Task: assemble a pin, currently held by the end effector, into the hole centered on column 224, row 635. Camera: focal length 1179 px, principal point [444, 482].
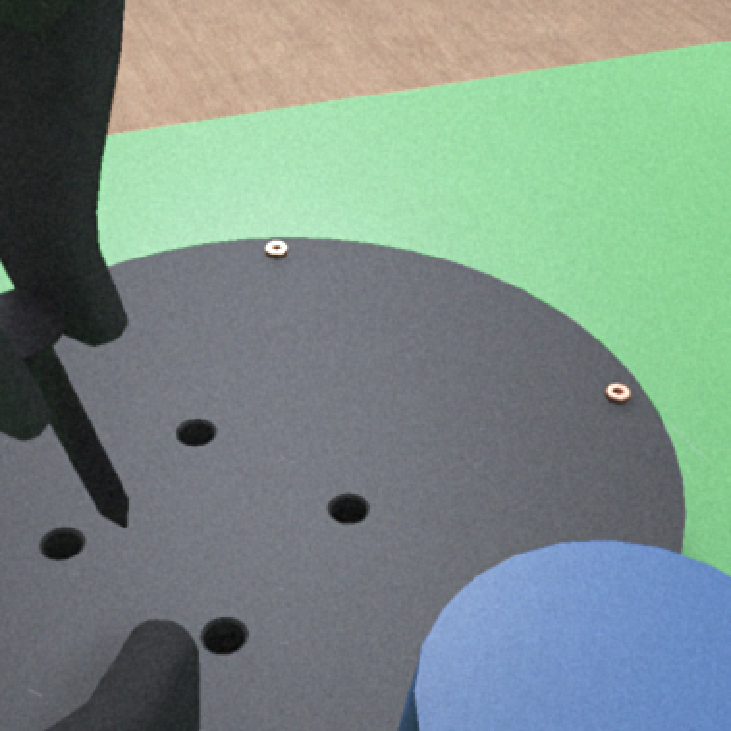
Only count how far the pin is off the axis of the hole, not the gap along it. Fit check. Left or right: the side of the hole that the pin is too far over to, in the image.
Left
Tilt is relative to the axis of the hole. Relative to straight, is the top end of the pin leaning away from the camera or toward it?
It leans 13.6 degrees toward the camera.
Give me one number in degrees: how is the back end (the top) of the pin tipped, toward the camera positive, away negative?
+13.6°
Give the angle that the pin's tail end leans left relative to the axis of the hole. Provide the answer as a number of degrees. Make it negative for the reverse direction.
+8.5
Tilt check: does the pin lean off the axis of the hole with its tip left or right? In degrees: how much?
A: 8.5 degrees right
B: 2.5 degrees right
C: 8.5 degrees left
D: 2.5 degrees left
A
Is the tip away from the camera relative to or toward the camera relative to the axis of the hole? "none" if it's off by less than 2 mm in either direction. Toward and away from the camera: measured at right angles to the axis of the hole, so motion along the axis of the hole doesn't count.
away
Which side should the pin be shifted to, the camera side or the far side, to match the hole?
The camera side, 18 mm.
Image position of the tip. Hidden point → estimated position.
[125, 526]
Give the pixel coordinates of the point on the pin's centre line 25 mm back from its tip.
[88, 457]
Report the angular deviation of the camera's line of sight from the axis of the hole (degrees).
38.6
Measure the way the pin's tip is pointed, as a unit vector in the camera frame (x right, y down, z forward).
[0.02, 0.51, 0.86]
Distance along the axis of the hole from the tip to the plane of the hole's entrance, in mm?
15 mm
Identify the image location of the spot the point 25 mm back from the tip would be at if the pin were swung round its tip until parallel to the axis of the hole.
[108, 428]
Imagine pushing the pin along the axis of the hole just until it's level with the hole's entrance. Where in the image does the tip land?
[134, 577]
